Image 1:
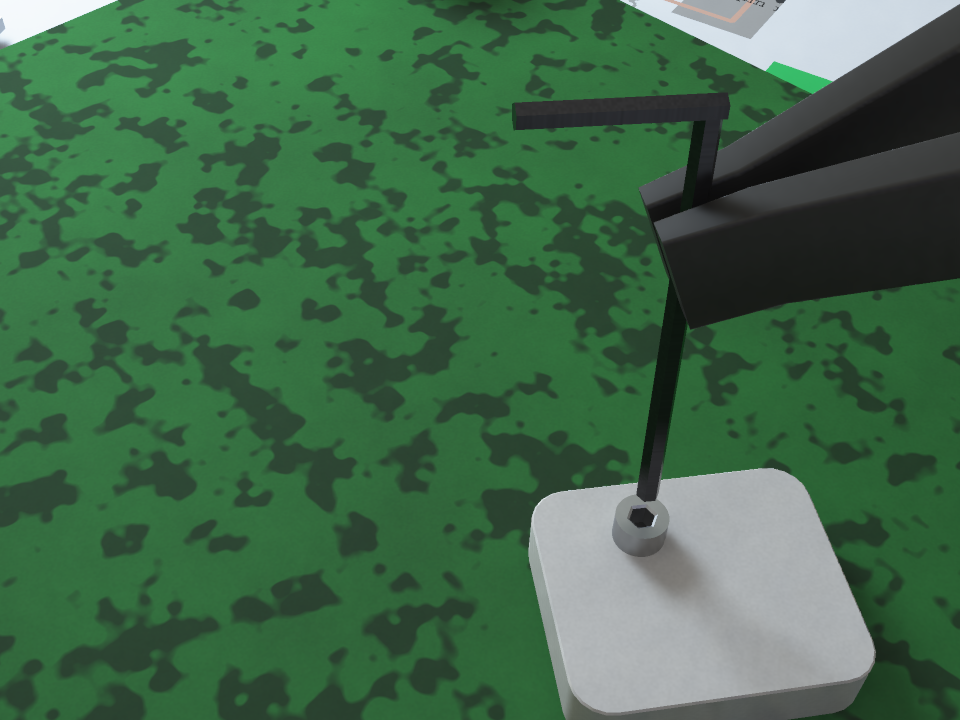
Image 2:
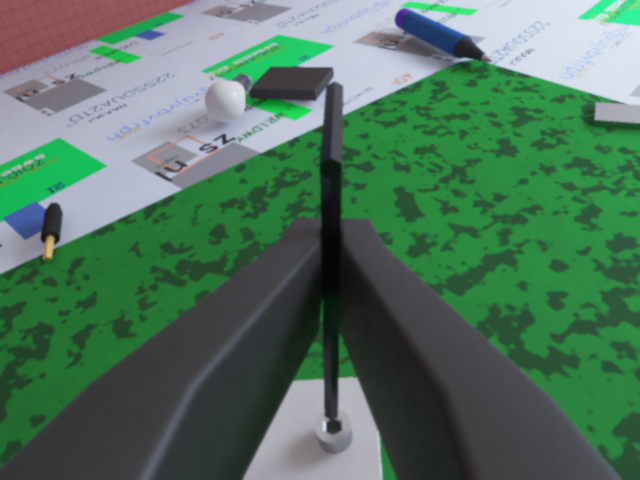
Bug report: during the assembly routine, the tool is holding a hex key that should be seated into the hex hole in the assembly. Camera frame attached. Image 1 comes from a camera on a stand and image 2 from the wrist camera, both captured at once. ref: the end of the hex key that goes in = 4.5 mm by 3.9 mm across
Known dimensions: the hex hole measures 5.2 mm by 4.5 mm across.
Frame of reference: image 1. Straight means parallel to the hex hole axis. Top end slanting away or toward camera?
away

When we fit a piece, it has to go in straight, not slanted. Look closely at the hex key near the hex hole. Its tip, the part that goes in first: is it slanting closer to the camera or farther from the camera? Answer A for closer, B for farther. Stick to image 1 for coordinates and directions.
A

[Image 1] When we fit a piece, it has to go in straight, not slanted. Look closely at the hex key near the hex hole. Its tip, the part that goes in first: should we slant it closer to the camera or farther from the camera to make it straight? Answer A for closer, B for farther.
B

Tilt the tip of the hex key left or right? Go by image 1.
Left

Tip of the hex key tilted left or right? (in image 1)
Right
